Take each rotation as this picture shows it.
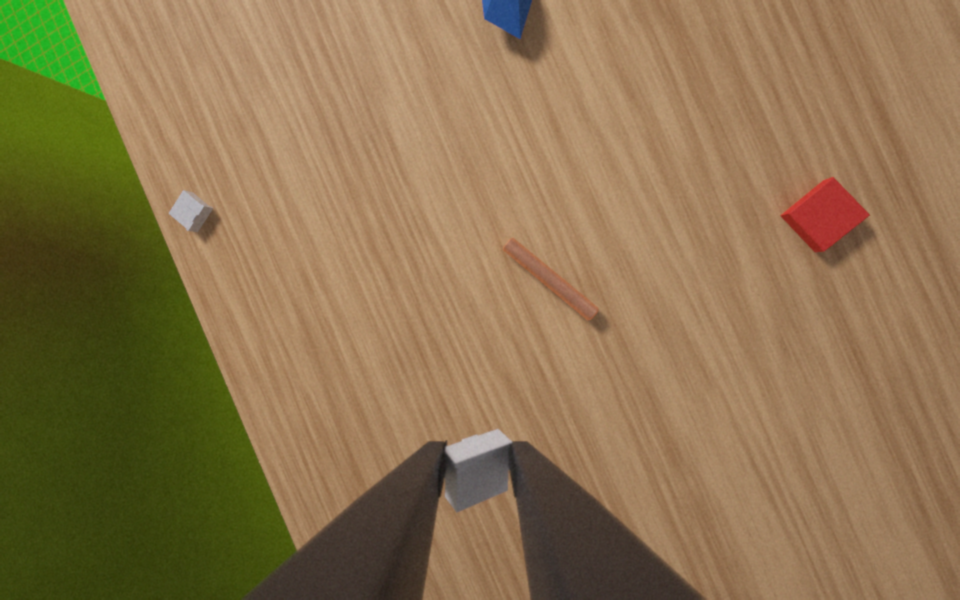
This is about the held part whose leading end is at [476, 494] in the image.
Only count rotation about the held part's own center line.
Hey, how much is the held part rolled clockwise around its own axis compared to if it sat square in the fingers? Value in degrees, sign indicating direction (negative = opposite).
-31
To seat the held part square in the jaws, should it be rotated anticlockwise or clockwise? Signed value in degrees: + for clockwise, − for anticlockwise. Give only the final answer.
31
